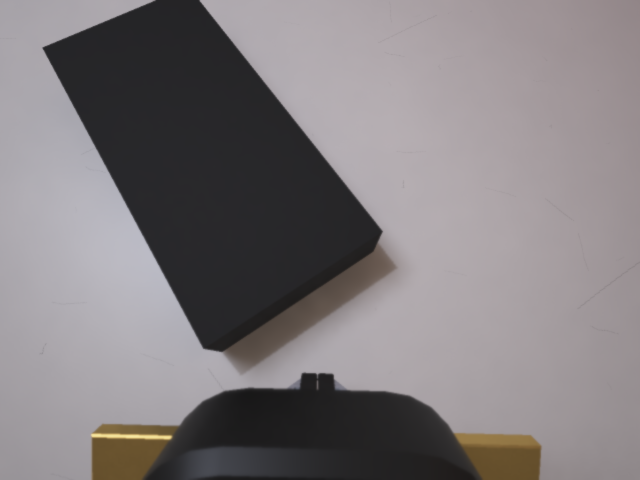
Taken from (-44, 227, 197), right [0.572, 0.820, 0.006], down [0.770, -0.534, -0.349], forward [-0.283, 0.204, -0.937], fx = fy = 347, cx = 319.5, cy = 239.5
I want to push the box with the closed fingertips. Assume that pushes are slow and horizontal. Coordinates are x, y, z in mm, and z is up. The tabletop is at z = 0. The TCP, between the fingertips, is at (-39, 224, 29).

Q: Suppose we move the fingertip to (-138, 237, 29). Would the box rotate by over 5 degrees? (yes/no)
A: no

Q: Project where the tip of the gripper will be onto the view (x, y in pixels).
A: (234, 205)

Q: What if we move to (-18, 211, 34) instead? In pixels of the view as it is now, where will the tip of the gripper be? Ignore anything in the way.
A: (321, 451)

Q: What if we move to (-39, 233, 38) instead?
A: (335, 371)
